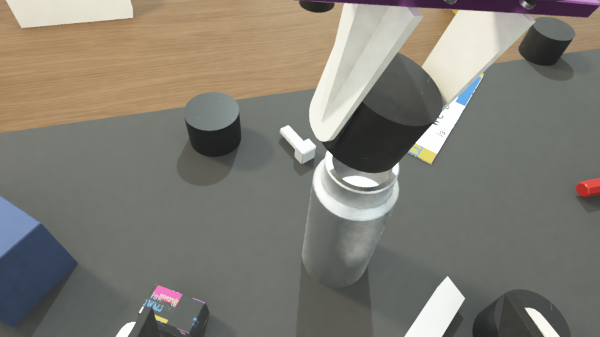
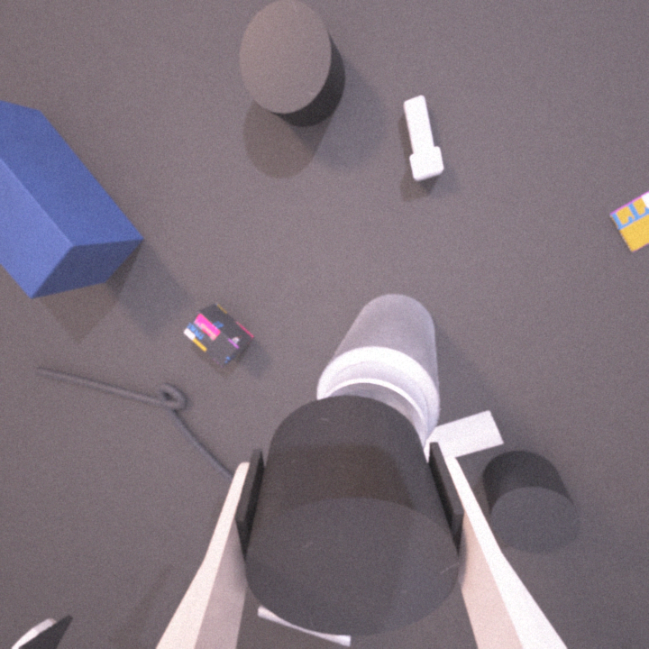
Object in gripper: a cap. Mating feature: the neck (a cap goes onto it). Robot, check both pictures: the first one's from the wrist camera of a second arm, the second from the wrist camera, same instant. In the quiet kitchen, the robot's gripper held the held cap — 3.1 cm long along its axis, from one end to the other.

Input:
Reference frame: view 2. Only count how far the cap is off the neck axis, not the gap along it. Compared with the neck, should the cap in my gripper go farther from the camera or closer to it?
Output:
It should go farther from the camera.
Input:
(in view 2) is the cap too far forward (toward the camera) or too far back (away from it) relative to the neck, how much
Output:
too far forward, 1.6 mm
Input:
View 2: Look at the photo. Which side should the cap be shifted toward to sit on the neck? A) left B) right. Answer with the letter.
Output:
B
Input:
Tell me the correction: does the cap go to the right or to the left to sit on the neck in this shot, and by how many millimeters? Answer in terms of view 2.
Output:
To the right, 4.4 millimeters
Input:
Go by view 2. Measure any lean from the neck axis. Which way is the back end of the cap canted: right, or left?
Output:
It's canted right.
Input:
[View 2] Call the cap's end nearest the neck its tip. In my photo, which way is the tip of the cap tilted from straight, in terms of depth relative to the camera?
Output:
Toward the camera
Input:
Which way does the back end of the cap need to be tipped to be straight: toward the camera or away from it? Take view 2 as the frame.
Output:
The back end needs to be tipped toward the camera.
